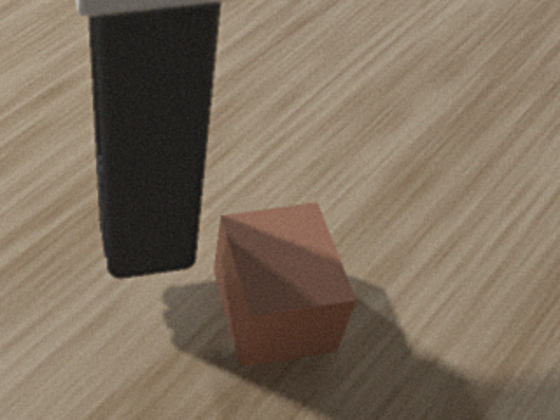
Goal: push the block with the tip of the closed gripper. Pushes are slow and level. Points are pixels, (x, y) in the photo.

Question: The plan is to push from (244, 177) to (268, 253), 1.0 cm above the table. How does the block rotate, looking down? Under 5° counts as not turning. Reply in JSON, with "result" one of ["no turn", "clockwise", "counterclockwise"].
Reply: {"result": "no turn"}
